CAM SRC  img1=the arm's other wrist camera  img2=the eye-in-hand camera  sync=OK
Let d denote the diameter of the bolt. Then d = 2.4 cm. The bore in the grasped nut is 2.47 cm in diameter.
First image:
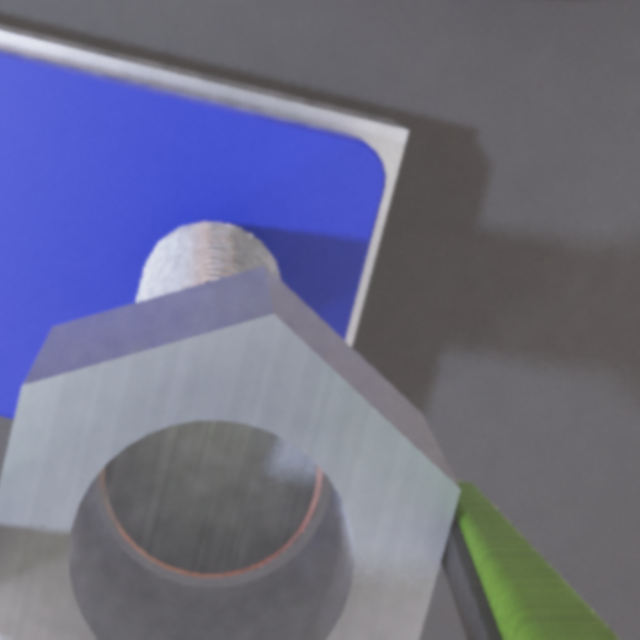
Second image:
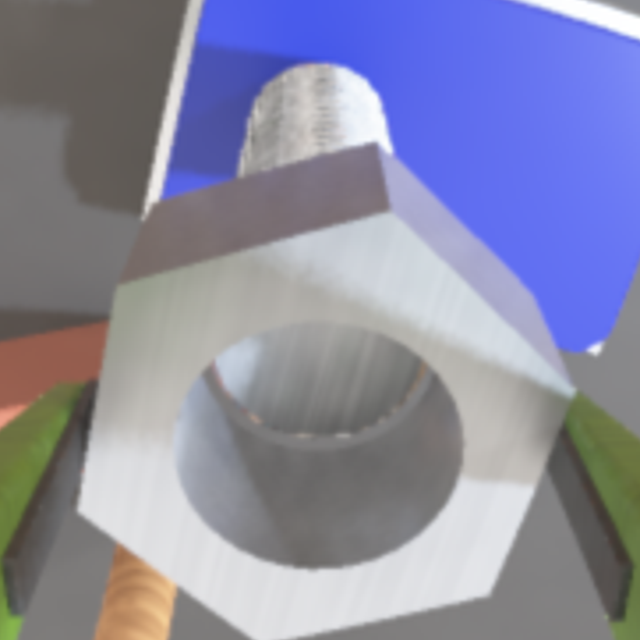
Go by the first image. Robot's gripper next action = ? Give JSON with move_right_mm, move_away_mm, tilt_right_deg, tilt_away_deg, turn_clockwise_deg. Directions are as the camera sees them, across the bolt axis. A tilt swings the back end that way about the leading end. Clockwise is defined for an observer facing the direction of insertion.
{"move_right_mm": -0.2, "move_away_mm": 0.1, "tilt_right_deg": 0, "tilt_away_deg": 0, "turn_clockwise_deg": 0}
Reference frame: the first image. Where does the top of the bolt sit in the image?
[210, 473]
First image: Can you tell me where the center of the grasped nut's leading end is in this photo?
[212, 472]
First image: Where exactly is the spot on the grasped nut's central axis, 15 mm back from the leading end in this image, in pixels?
[211, 532]
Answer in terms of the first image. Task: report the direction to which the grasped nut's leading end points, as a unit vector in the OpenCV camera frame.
[0.00, -0.12, 0.99]
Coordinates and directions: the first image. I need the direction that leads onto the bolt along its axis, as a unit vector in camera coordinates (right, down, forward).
[0.00, -0.12, 0.99]
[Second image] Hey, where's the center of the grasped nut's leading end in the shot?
[317, 346]
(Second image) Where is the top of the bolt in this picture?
[319, 343]
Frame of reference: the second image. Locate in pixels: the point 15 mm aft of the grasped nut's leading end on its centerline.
[318, 422]
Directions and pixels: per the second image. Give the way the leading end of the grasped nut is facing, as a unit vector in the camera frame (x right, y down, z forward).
[0.01, -0.47, 0.88]
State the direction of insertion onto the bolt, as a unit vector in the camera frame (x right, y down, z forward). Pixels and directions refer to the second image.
[0.01, -0.47, 0.88]
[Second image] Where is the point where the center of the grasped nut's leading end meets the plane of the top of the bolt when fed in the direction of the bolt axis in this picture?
[317, 345]
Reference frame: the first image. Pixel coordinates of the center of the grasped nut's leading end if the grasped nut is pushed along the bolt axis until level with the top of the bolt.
[212, 471]
